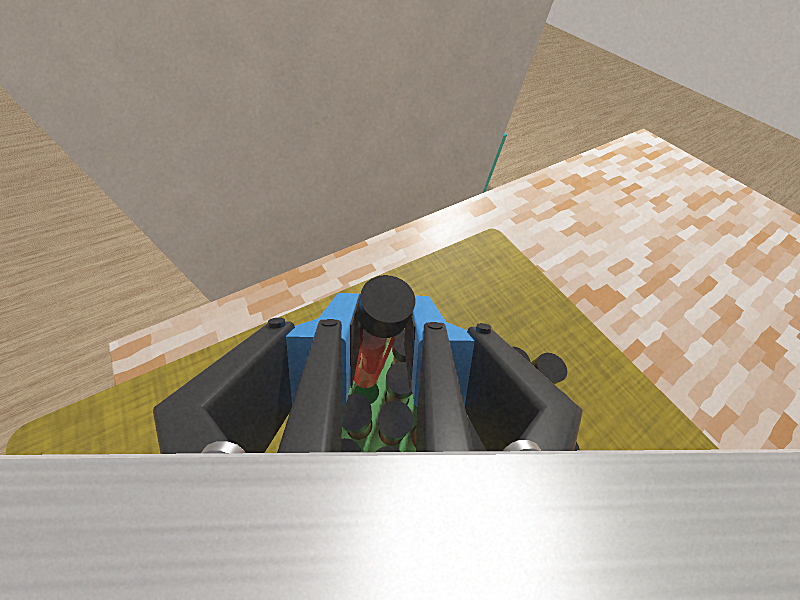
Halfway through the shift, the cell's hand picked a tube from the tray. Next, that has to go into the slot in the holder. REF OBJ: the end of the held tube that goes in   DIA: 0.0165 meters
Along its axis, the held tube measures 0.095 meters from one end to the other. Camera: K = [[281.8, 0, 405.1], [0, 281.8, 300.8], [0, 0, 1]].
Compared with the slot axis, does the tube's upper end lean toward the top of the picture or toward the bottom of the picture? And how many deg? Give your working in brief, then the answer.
Bottom at (365, 375)
50 mm back along its center line: (374, 345)
If it were straight, that would be at (361, 344)
The difference has a component of 0.3 px toward the bottom of the picture
At about 1.92 px/mm, that's 0.3 / 1.92 = 0.2 mm
Its upper end leans asin(0.2 / 50) = 0° that way
So: 0°
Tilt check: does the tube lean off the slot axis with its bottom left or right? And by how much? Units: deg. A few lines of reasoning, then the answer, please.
Bottom at (365, 375)
50 mm back along its center line: (374, 345)
If it were straight, that would be at (361, 344)
The difference has a component of 12.5 px right
At about 2.07 px/mm, that's 12.5 / 2.07 = 6.0 mm
Its upper end leans asin(6.0 / 50) = 7° that way, so its bottom points left
So: left, 7°
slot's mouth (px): (366, 392)
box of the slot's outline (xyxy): [354, 379, 379, 405]
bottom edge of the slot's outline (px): (365, 405)
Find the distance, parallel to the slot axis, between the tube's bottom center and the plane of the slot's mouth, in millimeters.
Unclear when looking along the axis: about 28 to 52 mm. A side view would settle it.
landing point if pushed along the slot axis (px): (367, 392)
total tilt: 7°
